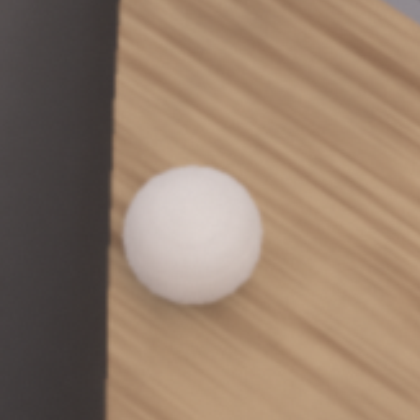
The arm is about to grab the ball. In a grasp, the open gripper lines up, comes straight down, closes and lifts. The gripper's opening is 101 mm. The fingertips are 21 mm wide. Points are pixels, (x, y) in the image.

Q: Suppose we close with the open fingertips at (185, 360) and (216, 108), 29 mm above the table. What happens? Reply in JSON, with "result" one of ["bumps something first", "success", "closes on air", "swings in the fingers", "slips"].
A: {"result": "success"}
